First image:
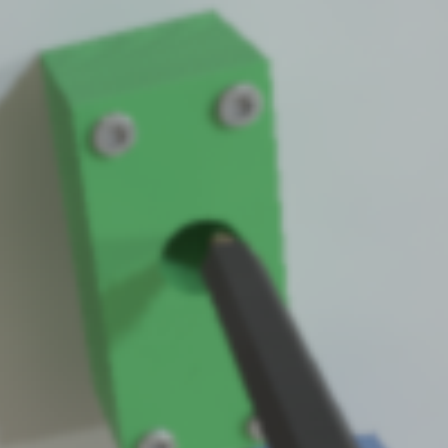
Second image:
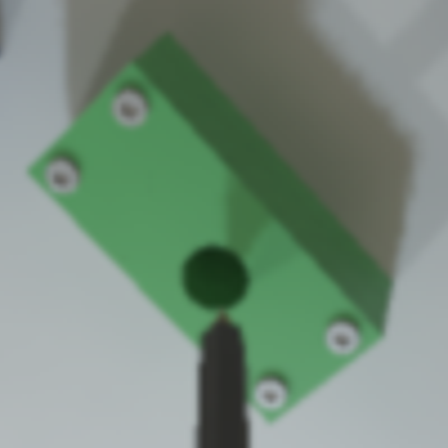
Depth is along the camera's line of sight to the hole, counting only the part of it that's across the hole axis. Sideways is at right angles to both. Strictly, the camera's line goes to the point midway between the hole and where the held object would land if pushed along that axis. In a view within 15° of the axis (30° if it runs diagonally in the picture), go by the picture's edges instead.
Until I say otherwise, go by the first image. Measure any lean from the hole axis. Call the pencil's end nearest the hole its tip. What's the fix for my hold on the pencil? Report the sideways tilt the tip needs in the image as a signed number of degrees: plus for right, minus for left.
-9°
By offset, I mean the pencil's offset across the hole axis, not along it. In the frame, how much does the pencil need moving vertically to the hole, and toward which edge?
5.6 mm, toward the bottom edge
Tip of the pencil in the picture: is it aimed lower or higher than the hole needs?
lower
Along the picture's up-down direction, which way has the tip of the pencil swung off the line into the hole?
Downward
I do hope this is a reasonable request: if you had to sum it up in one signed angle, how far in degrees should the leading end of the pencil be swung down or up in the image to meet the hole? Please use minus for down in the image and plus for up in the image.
+5°
